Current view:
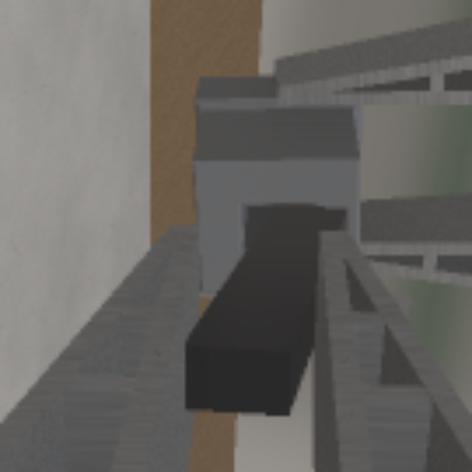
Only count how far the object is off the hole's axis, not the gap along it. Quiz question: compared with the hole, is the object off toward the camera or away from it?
Toward it

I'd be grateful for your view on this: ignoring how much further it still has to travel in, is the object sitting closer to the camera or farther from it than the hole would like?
closer

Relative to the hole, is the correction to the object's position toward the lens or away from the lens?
Away from the lens

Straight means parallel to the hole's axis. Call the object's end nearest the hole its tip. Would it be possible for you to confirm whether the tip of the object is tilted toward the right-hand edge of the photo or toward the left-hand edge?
It is tilted toward the right-hand edge.

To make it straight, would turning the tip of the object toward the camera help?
Yes

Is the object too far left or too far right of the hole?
right
